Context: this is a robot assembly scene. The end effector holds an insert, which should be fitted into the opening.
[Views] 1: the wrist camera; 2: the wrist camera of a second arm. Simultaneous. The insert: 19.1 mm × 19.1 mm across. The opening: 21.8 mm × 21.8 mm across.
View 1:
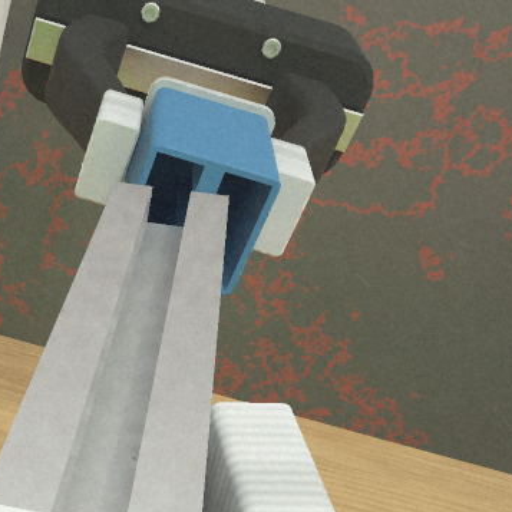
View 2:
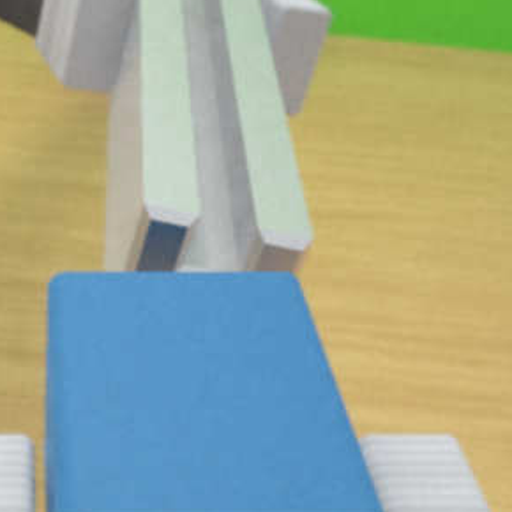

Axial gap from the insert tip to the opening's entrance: 1.37 cm

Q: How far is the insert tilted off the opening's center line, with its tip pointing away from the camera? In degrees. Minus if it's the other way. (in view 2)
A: +0.9
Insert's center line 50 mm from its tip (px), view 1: x=131, y=370

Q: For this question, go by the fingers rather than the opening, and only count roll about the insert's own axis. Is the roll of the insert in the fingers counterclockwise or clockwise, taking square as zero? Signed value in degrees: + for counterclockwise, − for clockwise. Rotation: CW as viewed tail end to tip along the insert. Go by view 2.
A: -1.2
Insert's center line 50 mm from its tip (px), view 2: x=187, y=108

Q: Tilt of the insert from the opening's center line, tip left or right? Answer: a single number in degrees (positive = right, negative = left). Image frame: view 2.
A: -4.6

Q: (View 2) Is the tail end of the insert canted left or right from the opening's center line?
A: Right
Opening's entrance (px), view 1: x=192, y=223
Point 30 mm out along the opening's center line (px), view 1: x=192, y=294
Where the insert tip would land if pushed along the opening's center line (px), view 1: x=165, y=210
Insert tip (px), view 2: x=203, y=299
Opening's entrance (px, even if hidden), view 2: x=164, y=374

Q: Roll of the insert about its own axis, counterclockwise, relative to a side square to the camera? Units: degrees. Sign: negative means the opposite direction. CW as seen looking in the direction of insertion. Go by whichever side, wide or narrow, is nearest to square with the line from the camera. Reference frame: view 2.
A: +21.2

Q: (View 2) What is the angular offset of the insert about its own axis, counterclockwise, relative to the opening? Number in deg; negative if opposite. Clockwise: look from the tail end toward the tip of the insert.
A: +11.1
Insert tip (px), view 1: x=163, y=240
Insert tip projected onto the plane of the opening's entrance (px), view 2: x=220, y=368
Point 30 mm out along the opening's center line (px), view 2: x=140, y=235

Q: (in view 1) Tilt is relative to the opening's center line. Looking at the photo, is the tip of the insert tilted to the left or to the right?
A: To the right.

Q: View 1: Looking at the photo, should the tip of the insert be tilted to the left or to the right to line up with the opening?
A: To the left.
